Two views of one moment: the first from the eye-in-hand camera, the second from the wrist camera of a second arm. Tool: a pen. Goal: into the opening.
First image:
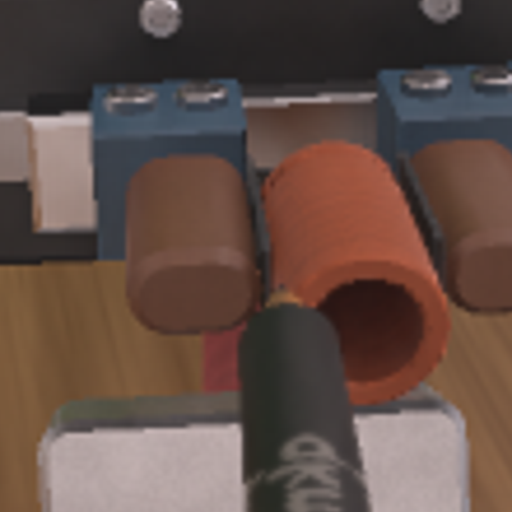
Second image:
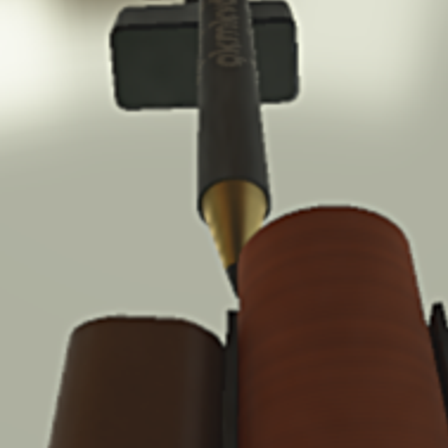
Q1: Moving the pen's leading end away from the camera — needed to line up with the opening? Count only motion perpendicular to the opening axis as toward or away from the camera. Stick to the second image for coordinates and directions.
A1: No

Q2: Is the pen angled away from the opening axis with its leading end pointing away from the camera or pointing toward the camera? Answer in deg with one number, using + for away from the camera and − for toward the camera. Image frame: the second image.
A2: -5

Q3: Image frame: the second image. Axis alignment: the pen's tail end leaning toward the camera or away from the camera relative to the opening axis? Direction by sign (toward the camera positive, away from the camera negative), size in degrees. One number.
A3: -5

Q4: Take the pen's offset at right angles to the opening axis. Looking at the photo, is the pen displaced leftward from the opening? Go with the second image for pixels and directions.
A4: Yes

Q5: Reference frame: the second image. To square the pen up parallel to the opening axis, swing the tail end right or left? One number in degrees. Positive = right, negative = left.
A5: 3

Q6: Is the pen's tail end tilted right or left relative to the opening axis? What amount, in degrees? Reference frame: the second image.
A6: Left, 3°
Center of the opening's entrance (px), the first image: (366, 333)
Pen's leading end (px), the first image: (280, 288)
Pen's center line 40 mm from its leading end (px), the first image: (306, 498)
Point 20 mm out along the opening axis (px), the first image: (400, 447)
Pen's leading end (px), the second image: (239, 295)
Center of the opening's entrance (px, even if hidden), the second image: (325, 262)
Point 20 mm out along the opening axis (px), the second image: (310, 128)
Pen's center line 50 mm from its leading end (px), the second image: (226, 53)
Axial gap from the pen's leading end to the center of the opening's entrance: 0.6 mm
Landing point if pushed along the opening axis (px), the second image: (239, 300)
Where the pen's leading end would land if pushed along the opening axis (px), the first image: (280, 285)
